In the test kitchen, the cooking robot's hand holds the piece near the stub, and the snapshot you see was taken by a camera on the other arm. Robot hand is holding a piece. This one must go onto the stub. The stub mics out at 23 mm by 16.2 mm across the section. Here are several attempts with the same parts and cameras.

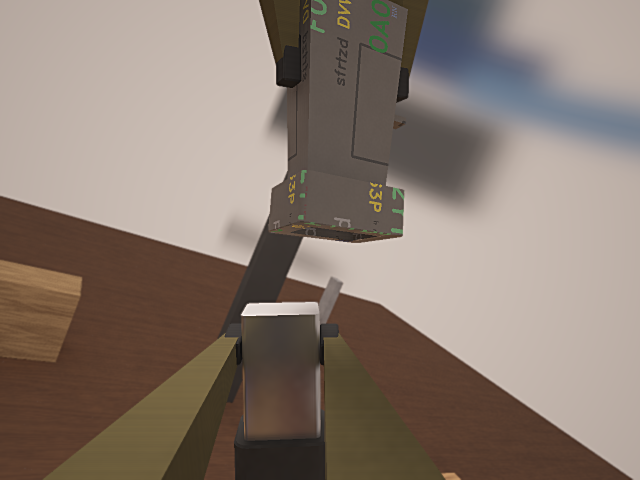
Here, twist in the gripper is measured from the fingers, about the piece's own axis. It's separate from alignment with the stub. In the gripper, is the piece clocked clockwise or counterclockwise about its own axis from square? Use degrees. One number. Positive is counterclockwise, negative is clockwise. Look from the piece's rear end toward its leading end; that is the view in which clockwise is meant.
0.6
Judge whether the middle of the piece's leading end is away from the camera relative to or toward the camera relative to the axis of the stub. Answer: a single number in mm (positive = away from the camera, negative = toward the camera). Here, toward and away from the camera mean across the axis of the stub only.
1.0
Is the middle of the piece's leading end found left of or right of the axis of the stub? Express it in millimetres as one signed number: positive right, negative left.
16.4
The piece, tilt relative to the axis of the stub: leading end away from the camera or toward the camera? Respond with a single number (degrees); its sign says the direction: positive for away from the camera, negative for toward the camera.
-10.7
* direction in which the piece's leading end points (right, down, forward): [-0.06, 0.99, -0.12]

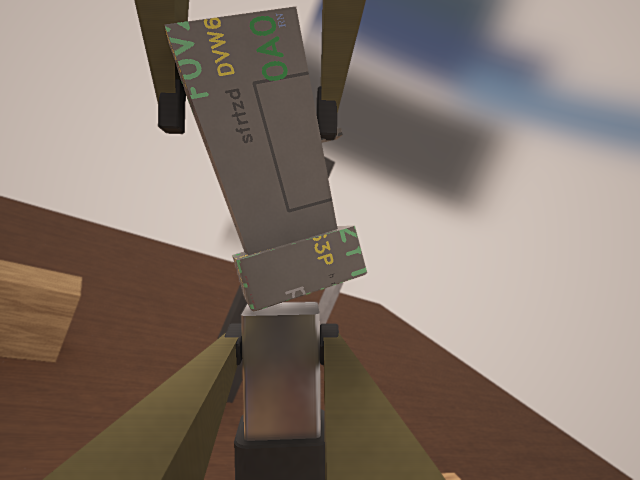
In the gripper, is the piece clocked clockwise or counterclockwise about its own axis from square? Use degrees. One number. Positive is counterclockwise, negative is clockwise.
12.7
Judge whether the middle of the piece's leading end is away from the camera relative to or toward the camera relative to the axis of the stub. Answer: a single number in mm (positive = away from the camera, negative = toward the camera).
-2.1
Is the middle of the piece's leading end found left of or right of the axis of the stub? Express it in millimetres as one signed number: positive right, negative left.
6.4
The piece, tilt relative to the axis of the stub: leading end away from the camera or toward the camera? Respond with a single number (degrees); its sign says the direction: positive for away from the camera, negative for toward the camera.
0.4
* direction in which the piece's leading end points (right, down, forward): [0.26, 0.96, 0.09]

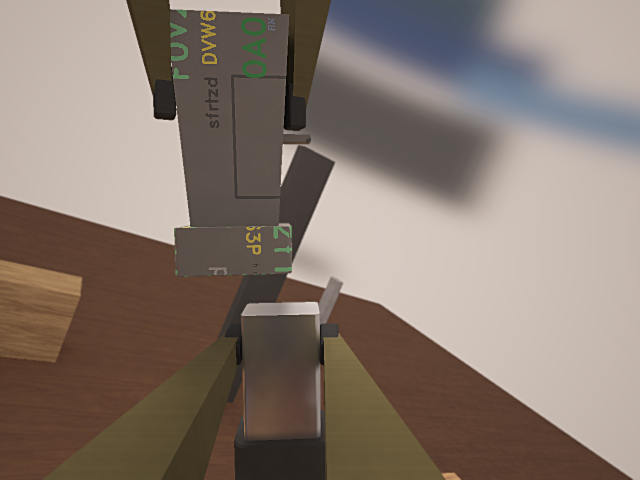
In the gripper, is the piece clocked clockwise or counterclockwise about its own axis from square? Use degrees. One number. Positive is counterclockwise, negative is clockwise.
-18.5
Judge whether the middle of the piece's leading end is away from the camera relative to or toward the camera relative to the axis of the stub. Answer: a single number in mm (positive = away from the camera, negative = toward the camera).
10.4
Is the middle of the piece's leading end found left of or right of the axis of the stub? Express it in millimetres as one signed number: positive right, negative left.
-13.4
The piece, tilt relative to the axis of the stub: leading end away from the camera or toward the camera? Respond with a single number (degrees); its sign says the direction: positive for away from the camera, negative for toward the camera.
0.6
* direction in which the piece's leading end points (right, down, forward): [0.01, 1.00, 0.08]
